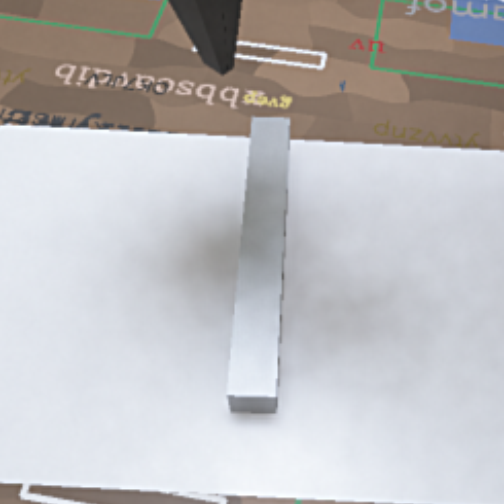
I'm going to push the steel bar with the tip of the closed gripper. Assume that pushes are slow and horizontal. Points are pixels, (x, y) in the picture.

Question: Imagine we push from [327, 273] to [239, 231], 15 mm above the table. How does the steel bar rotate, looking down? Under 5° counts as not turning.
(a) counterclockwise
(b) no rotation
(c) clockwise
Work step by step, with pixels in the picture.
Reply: In the picture, it goes mostly left.
The center of mass is at [263, 250]. Projected to the push's height, it's at [262, 245].
The push's line passes through the center of mass.
Pushing left, through the center of mass, slides it with almost no turn.
Answer: b
